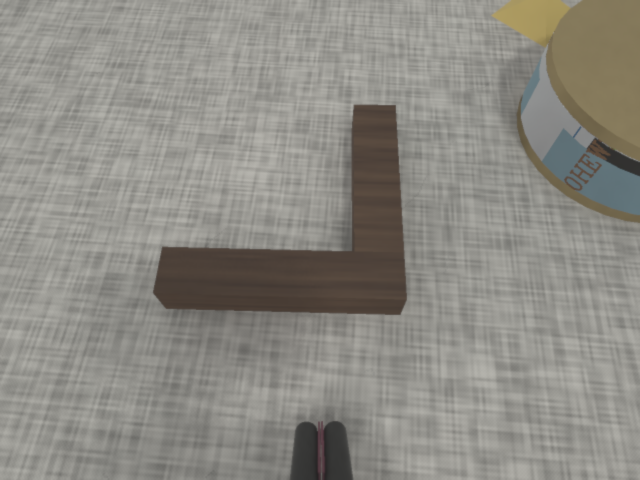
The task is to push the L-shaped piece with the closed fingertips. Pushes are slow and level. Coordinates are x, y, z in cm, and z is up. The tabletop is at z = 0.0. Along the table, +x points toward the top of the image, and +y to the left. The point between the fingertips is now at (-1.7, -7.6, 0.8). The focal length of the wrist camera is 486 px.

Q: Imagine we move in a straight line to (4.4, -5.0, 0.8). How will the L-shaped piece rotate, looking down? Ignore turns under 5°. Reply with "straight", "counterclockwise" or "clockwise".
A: clockwise
